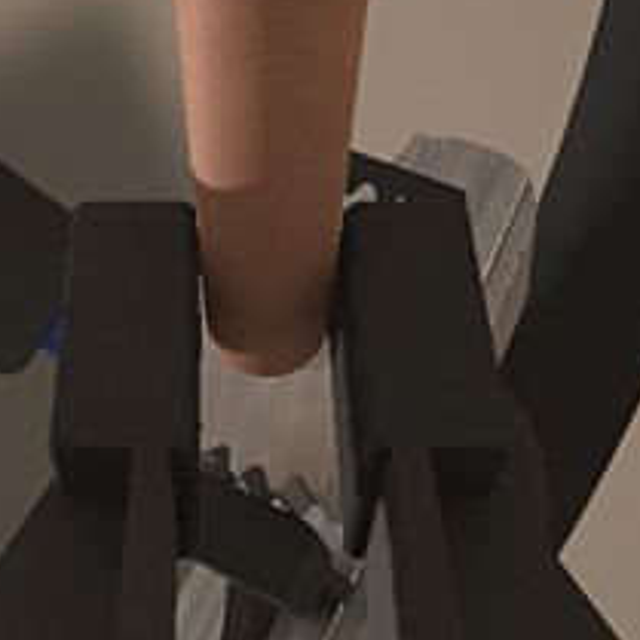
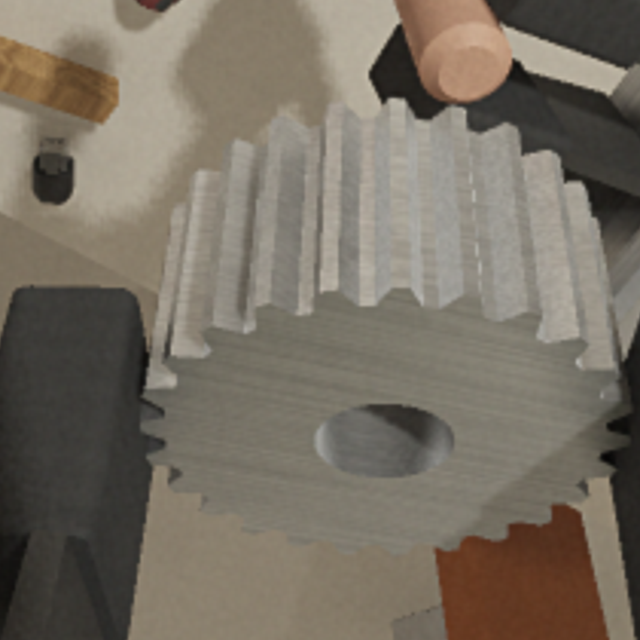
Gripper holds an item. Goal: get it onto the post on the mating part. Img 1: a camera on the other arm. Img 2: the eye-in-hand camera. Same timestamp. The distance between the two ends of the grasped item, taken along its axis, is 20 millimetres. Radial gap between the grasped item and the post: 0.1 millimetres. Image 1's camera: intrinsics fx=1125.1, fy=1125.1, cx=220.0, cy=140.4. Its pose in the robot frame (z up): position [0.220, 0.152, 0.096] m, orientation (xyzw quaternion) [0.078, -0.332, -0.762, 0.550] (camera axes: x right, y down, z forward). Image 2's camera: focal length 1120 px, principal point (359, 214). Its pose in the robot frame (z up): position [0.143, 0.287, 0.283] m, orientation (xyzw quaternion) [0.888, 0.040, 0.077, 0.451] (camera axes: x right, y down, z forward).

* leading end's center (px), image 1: (314, 325)
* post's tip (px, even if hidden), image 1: (266, 328)
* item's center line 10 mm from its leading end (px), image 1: (323, 349)
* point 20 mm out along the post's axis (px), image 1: (265, 402)
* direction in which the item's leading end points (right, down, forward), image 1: [-0.19, -0.47, -0.86]
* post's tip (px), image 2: (469, 73)
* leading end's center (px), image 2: (383, 260)
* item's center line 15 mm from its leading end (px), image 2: (384, 390)
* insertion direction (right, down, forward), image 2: [-0.15, -0.65, 0.74]
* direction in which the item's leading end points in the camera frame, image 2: [0.01, -0.73, 0.68]
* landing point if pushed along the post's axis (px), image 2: (337, 74)
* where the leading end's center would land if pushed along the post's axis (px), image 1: (327, 195)

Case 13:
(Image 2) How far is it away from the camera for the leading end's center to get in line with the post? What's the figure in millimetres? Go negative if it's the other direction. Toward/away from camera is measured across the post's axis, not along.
6.0

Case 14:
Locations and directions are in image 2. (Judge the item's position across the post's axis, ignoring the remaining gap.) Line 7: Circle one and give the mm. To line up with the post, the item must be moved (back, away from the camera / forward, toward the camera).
Back, away from the camera, 6.0 mm

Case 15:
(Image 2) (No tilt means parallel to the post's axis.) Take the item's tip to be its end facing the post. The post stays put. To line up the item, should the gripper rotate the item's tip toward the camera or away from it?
Rotate the tip 3° away from the camera.

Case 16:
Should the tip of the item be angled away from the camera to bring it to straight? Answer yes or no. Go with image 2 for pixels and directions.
yes

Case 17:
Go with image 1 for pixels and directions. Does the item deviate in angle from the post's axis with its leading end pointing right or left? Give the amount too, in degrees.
9° left
